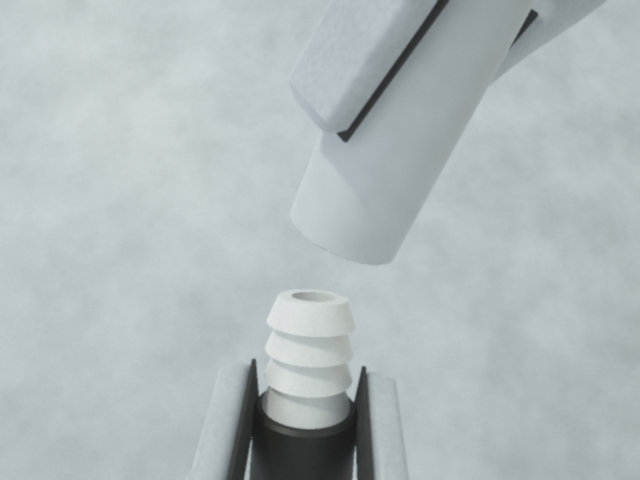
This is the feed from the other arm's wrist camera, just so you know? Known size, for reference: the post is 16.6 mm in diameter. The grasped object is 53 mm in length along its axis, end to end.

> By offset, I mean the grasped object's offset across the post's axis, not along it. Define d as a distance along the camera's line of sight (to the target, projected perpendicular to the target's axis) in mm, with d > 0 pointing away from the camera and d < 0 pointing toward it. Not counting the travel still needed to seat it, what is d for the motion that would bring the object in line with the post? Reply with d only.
-6.5
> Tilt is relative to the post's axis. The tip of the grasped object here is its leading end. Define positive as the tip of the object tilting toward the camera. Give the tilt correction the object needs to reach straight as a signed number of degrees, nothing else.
21
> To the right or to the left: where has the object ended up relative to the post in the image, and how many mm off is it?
To the right, 4.7 mm
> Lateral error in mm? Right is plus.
4.7 mm
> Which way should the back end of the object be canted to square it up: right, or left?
It should be canted left.
